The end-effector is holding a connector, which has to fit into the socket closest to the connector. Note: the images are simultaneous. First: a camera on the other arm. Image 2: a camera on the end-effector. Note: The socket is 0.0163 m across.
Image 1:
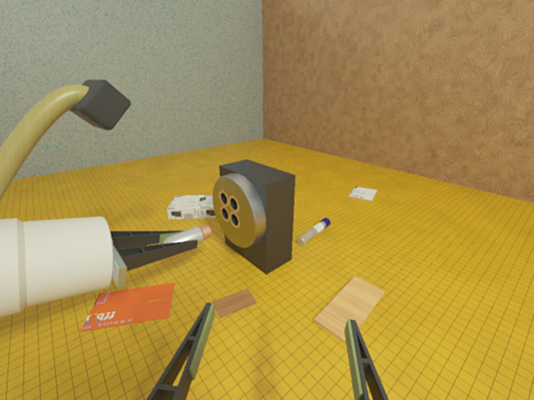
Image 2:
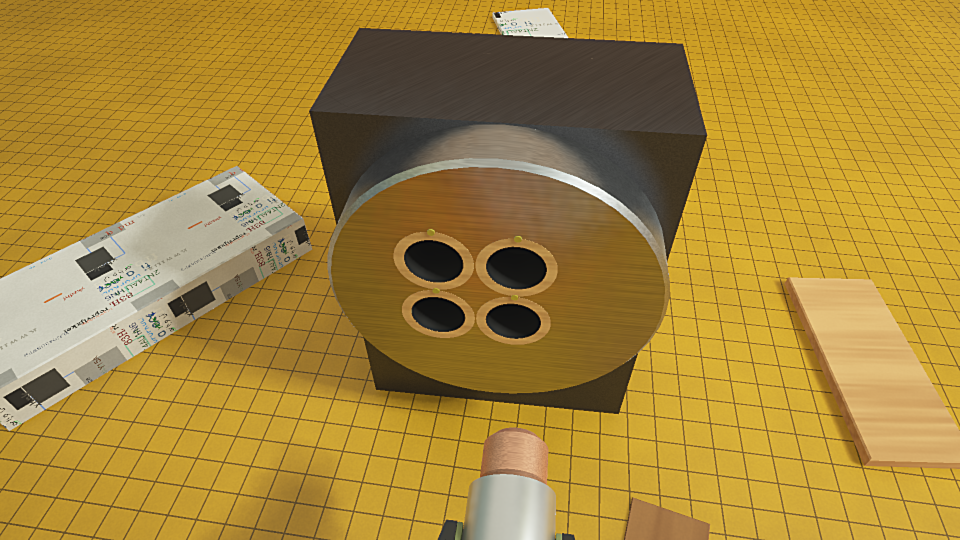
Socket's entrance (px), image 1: [234, 219]
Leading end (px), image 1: [209, 230]
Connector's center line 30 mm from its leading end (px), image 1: [186, 239]
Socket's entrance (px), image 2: [513, 321]
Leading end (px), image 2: [516, 438]
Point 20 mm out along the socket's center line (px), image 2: [507, 378]
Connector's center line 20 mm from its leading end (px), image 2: [509, 520]
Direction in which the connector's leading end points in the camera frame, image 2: [0.12, -0.71, 0.69]
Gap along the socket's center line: 38 mm
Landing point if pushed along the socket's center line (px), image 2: [526, 319]
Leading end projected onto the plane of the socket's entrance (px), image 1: [236, 220]
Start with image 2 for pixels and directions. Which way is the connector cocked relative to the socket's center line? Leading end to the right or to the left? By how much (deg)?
0°
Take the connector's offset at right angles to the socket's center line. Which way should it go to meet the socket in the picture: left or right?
Left
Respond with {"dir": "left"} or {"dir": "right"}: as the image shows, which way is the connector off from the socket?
{"dir": "right"}
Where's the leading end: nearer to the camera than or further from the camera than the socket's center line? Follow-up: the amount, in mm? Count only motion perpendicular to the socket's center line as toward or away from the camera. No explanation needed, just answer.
Nearer, 1 mm
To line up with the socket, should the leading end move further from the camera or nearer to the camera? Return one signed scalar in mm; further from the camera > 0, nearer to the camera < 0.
1
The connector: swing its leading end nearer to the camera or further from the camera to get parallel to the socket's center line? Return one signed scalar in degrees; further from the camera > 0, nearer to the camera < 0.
0
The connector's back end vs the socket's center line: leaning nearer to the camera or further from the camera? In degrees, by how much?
0°
